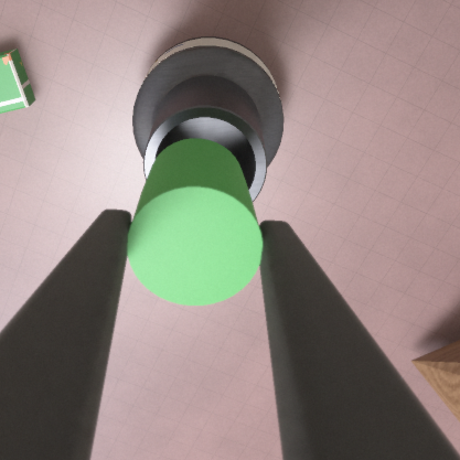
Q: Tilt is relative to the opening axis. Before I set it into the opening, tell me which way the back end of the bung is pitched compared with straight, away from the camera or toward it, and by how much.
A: Away from the camera by 2°
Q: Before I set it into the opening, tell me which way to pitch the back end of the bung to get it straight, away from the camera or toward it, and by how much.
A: Toward the camera by 2°
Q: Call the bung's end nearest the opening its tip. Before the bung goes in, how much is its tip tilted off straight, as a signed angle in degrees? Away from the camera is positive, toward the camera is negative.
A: -2°
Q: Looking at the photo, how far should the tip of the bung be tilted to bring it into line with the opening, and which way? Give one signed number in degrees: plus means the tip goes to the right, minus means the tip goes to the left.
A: 2°
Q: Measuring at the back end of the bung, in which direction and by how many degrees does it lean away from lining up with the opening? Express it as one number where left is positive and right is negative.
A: -2°
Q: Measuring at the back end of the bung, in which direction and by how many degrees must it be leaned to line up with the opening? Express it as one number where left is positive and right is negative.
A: +2°
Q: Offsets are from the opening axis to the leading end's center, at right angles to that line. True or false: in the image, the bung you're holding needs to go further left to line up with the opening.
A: False
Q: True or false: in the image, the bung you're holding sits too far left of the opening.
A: True
